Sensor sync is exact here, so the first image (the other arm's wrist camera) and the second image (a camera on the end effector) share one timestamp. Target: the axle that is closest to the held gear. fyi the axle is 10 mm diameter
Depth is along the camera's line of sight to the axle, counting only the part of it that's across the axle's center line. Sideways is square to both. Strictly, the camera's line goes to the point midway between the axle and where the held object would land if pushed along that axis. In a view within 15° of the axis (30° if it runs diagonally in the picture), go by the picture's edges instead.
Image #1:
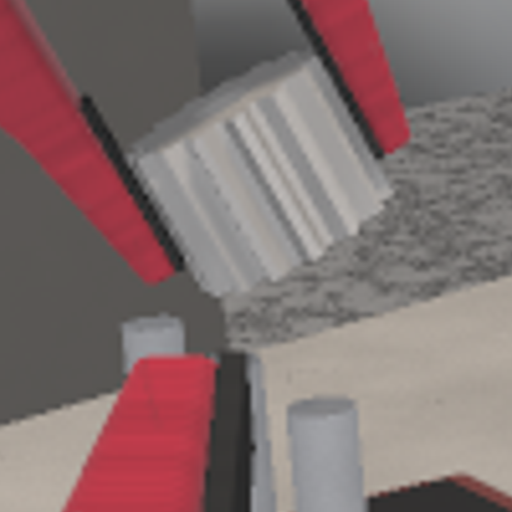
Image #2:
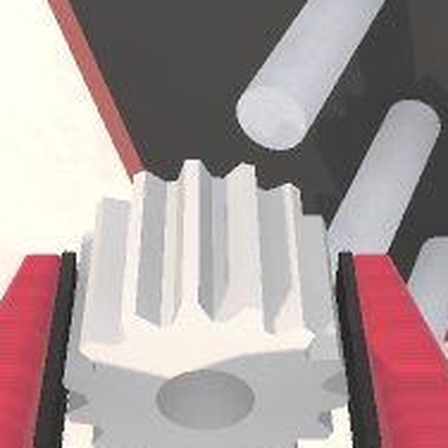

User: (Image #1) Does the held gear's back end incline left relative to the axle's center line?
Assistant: yes

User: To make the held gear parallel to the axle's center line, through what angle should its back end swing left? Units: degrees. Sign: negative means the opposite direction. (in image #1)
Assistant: -24

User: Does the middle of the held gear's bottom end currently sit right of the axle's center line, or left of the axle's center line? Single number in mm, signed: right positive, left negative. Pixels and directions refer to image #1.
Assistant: -1.0

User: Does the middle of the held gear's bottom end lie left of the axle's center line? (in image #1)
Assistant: yes

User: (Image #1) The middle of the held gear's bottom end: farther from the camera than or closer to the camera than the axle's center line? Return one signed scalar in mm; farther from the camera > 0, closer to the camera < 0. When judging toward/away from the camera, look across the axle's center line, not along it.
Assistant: +4.3

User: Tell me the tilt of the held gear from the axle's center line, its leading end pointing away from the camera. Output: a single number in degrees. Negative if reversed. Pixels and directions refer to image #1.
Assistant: +3

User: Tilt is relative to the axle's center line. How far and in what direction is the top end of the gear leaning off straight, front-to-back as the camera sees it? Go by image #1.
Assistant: 3° toward the camera
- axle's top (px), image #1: [321, 406]
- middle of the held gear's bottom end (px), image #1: [298, 239]
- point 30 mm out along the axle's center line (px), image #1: [301, 196]
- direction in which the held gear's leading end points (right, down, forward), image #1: [0.46, 0.83, 0.31]
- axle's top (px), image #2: [271, 119]
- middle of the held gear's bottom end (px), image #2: [205, 256]
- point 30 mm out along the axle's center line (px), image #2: [176, 266]
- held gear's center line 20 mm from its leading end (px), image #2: [205, 387]
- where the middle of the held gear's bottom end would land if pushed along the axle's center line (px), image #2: [274, 146]
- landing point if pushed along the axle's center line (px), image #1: [313, 398]
